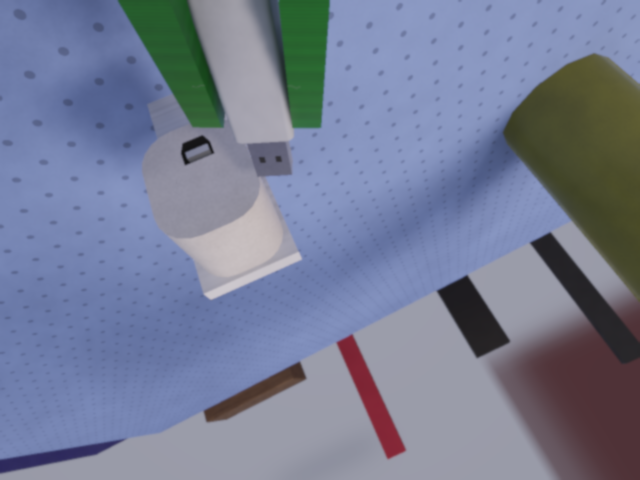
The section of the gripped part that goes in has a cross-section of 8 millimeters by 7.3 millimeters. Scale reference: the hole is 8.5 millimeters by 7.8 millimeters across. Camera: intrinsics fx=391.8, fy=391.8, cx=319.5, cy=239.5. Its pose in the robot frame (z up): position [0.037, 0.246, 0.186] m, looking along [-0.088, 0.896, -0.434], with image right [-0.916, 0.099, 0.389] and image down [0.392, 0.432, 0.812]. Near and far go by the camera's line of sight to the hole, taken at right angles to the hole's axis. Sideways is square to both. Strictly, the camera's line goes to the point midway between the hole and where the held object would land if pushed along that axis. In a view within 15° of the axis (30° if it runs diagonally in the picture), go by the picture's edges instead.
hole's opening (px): (196, 149)
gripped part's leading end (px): (275, 164)
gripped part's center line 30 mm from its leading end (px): (245, 43)
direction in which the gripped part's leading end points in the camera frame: [0.07, 0.51, 0.86]
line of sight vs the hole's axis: 45°
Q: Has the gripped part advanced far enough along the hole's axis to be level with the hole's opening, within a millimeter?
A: no
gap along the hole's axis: 0.008 m
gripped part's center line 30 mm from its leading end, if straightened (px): (234, 55)
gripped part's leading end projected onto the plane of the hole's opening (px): (282, 182)
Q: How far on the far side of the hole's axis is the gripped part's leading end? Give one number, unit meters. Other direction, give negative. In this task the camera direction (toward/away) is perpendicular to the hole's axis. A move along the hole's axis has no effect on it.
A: -0.023
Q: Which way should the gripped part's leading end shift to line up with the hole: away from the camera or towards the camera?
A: away
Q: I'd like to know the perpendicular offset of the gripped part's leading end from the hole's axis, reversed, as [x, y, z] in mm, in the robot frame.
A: [17.5, 0.5, -21.3]
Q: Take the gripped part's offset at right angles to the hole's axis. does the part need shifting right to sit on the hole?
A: no
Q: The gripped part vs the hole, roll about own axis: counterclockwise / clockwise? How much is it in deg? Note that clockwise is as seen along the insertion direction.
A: clockwise, 22°
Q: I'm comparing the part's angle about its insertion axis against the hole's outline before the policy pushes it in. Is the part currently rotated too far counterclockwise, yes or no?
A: No.
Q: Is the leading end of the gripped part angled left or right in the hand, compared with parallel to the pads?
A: right
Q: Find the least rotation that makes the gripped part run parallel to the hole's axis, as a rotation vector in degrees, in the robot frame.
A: [-4, 0, 5]
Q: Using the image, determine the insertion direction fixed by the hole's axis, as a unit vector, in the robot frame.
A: [-0.03, 1.00, 0.00]
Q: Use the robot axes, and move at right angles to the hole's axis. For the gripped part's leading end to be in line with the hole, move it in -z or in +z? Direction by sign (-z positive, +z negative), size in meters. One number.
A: 0.021
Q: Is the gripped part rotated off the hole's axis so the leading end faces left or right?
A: left
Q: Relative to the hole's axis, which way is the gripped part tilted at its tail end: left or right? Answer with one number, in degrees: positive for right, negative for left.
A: 5
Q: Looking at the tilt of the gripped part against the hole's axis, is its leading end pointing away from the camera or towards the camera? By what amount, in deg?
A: towards, 4°
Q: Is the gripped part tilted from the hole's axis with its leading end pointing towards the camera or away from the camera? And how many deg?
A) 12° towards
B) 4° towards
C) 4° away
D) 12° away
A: B
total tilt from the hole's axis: 6°
